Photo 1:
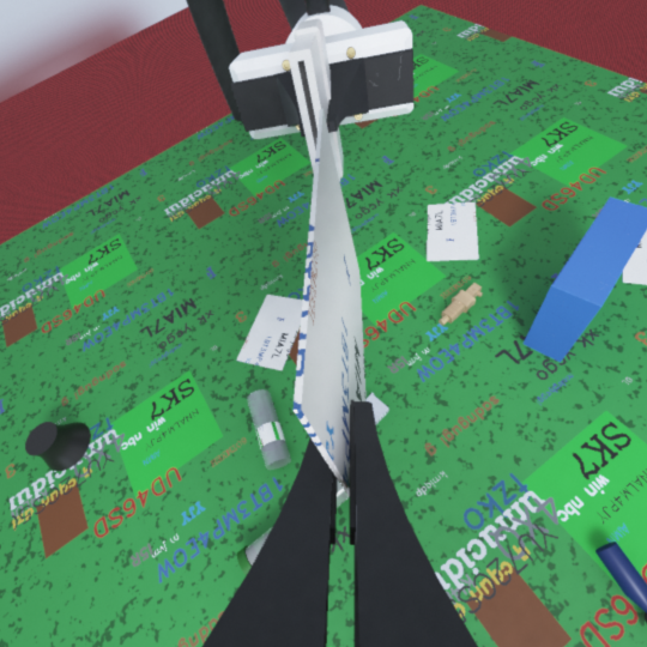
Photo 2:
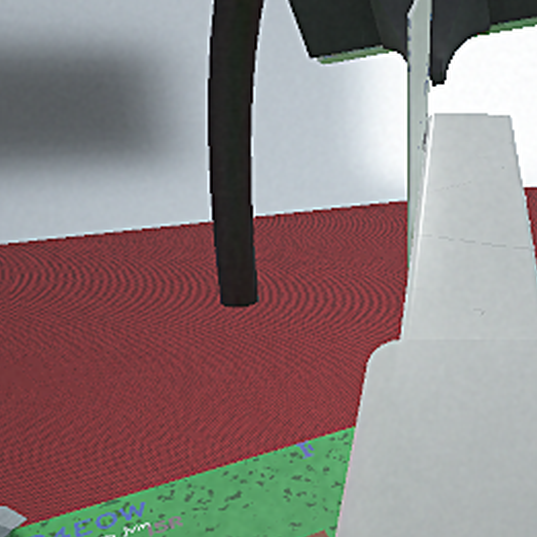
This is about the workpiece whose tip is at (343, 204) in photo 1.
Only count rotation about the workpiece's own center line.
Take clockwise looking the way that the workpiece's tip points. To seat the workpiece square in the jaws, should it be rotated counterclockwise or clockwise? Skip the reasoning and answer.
Clockwise
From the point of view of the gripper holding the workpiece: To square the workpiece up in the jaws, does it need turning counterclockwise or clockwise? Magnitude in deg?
Clockwise, 12.6 degrees
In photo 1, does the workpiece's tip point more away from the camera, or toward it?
Away
